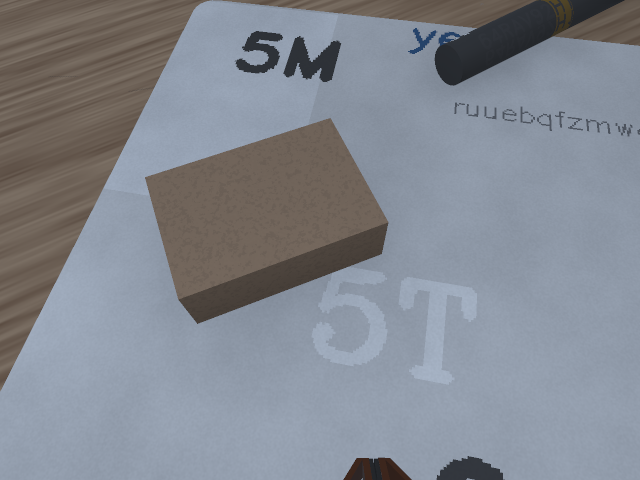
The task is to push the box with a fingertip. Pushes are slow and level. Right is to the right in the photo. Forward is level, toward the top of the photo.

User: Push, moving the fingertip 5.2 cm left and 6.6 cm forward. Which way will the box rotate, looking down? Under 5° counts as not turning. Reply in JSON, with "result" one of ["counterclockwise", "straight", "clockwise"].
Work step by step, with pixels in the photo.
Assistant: The push goes from (373, 466) to (191, 224).
In the photo, it goes mostly up.
The center of mass is at (266, 216). Projected to the push's height, it's at (265, 210).
The push's line passes left of the center of mass.
Pushing up, left of the center of mass, turns it clockwise.
Answer: {"result": "clockwise"}
